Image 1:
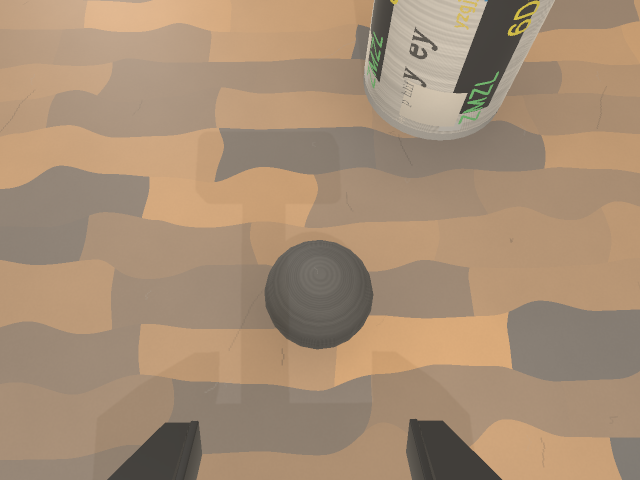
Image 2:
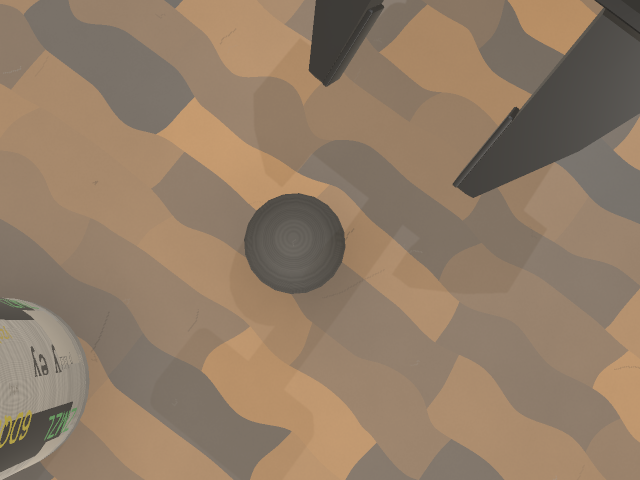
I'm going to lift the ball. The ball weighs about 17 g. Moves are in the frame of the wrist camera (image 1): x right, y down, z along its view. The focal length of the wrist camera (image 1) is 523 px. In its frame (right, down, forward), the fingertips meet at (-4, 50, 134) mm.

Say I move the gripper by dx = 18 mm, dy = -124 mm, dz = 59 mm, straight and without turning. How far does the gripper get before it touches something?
About 128 mm

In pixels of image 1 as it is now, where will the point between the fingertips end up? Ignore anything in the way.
(357, 40)

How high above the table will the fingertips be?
48 mm
